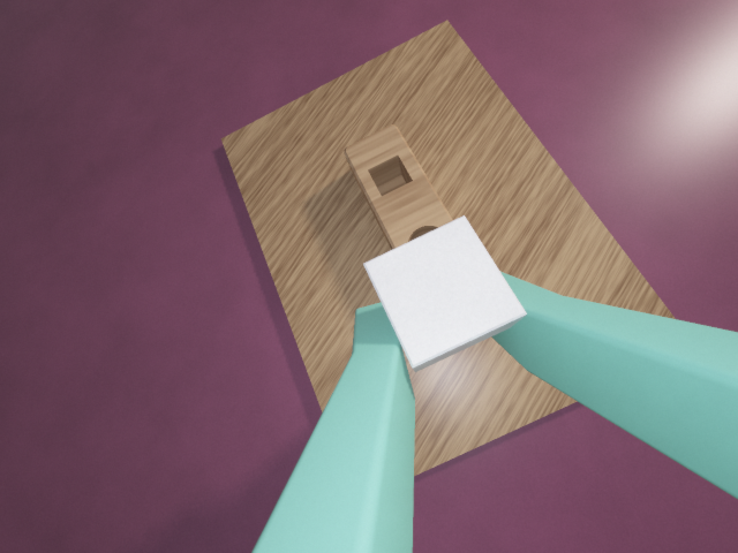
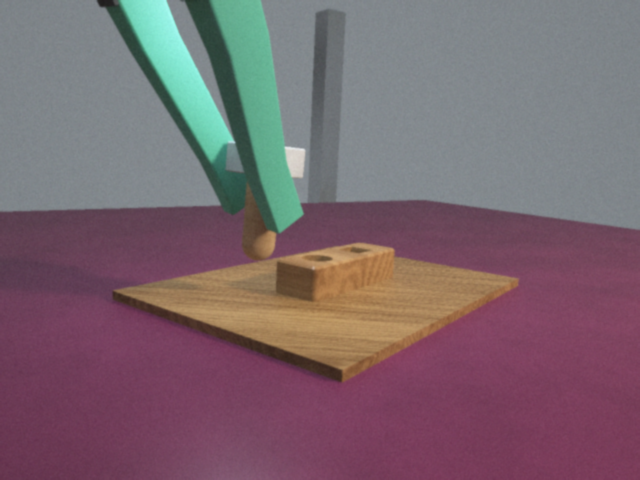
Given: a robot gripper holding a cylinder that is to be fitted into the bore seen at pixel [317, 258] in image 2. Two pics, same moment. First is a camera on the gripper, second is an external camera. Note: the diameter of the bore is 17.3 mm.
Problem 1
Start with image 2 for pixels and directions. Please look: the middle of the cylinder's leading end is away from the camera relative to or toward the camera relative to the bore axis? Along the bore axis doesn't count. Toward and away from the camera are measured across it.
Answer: toward

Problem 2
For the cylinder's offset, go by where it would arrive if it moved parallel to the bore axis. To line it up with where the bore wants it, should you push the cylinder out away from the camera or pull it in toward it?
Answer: Push out

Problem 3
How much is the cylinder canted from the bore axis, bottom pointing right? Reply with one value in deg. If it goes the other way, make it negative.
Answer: -3.3

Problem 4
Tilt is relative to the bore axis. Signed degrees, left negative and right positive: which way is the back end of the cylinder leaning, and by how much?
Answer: +3.3°
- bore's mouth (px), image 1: x=428, y=244
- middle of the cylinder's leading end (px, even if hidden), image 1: x=437, y=331
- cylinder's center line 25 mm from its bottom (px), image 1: x=437, y=317
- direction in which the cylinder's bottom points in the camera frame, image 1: [0.17, 0.32, 0.93]
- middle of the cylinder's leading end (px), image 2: x=257, y=259
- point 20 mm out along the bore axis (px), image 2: x=319, y=221
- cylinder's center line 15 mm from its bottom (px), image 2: x=259, y=231
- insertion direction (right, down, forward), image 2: [-0.05, 0.98, 0.17]
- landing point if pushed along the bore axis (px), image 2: x=256, y=262
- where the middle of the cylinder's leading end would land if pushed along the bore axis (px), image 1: x=437, y=332

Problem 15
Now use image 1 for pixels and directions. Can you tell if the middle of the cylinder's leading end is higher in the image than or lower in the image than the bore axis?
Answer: lower

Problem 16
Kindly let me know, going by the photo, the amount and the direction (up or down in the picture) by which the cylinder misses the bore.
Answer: Down, 36 mm
